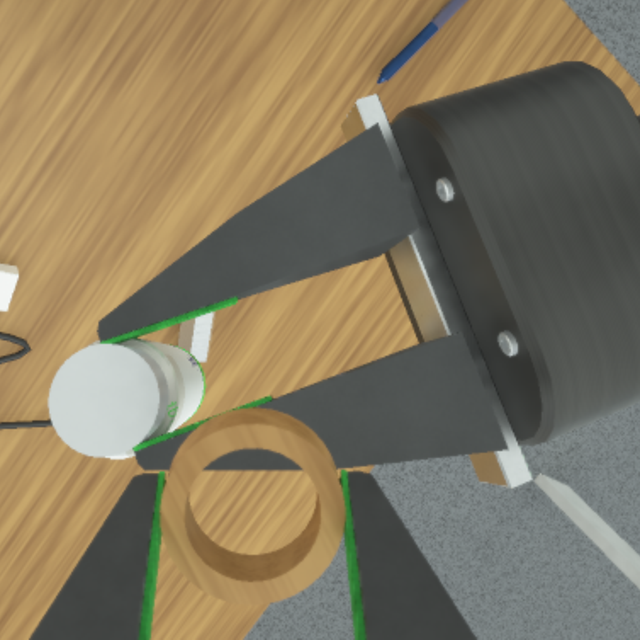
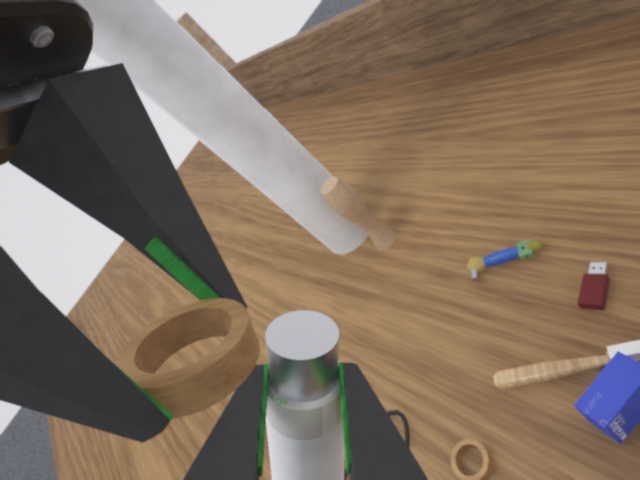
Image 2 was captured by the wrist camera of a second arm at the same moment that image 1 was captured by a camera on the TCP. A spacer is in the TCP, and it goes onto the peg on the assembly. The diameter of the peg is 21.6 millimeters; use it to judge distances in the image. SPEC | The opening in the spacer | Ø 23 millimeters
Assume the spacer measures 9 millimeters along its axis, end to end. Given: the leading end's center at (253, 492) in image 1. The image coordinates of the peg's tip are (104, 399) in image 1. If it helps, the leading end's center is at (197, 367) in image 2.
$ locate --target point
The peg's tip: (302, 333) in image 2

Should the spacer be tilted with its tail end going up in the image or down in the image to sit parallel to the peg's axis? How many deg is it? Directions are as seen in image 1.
up, 14.4 degrees
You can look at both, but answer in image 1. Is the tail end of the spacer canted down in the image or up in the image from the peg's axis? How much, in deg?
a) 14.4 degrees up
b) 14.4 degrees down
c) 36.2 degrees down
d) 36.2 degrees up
b
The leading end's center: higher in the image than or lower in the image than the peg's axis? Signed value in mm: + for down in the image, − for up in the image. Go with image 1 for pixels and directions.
+15.8
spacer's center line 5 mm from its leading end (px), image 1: (253, 504)
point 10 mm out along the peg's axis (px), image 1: (93, 402)
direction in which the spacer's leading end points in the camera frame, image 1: [-0.02, -0.06, 1.00]
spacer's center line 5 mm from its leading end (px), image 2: (190, 351)
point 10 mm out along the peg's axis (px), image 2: (301, 306)
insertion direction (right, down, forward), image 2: [0.01, 0.88, 0.48]
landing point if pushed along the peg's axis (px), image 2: (203, 396)
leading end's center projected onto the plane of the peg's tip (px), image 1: (253, 484)
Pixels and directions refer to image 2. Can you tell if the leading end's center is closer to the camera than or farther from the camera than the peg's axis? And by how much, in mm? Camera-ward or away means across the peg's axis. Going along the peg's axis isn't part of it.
closer, 18.0 mm
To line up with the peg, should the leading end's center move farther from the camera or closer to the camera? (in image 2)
farther
